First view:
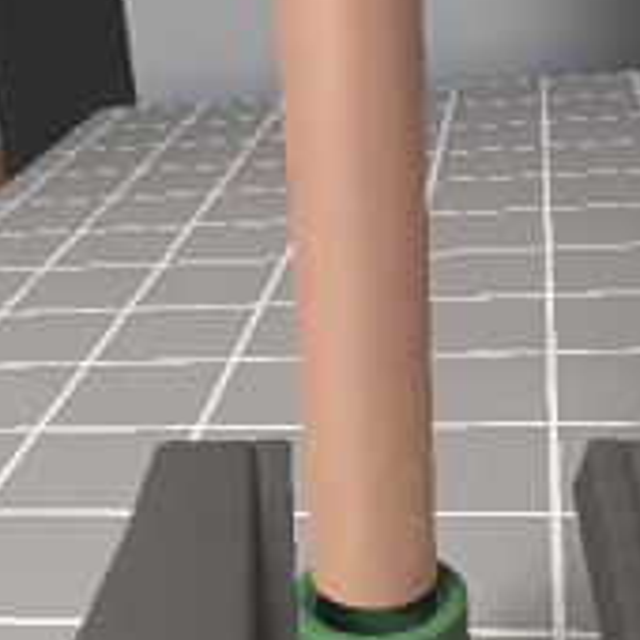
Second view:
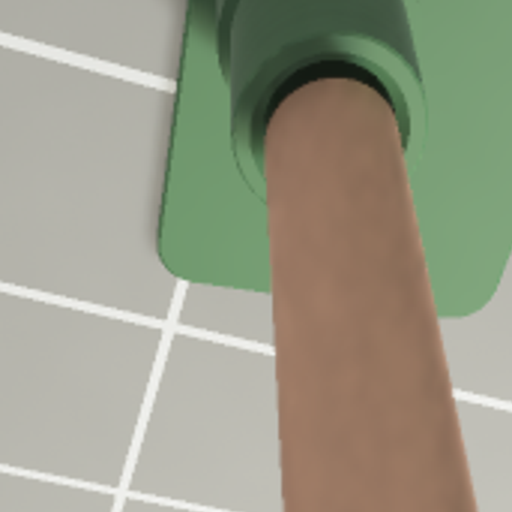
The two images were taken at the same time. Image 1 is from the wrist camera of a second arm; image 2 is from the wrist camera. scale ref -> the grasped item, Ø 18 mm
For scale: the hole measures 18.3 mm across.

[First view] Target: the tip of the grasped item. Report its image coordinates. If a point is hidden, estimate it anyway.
(374, 574)

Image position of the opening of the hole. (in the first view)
(375, 593)

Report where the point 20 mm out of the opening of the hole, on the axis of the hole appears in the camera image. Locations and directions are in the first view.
(366, 474)

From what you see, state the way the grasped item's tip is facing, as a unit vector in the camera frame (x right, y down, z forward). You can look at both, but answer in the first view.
[0.08, 0.92, 0.39]

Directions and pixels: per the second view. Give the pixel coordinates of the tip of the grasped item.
(331, 146)

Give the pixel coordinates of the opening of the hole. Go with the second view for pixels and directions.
(329, 134)

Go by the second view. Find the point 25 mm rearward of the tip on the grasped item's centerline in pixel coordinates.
(344, 245)

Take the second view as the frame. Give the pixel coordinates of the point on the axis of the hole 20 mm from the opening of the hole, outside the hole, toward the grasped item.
(338, 214)

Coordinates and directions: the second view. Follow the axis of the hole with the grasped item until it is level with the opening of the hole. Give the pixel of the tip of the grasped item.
(330, 134)

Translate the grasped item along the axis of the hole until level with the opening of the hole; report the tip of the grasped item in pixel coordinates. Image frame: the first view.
(376, 593)

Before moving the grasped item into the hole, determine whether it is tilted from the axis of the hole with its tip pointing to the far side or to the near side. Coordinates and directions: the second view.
Far side

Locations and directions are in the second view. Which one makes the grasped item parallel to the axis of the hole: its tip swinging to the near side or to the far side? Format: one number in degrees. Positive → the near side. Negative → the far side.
+2

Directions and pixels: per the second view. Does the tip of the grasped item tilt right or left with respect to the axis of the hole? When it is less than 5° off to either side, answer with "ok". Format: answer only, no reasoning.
ok
